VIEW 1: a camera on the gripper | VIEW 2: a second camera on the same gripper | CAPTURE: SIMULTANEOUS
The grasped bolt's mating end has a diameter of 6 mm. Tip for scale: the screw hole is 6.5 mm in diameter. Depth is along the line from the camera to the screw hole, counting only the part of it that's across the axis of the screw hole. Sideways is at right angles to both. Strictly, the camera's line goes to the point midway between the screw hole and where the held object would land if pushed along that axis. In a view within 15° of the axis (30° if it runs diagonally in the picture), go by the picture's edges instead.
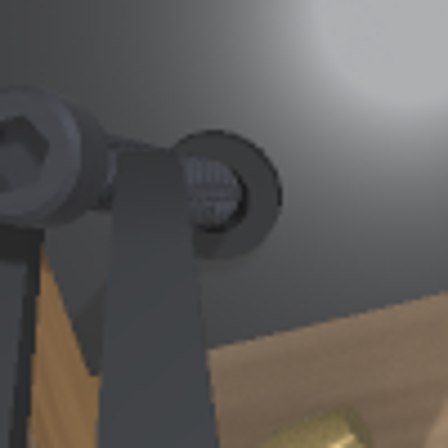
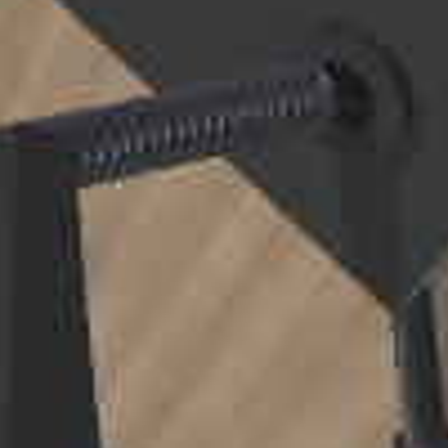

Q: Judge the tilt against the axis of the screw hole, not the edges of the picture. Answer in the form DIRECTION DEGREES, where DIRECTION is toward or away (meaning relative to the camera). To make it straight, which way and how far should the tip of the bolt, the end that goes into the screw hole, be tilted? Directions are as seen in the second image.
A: away 7
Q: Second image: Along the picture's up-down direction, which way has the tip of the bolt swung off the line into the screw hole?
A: Downward
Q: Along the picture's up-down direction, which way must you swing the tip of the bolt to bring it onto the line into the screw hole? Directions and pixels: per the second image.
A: Upward
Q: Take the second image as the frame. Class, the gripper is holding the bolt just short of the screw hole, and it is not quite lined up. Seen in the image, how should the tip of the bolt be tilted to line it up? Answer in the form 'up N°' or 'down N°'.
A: up 20°
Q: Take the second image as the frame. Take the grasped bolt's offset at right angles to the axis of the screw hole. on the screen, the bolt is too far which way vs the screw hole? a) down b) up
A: b
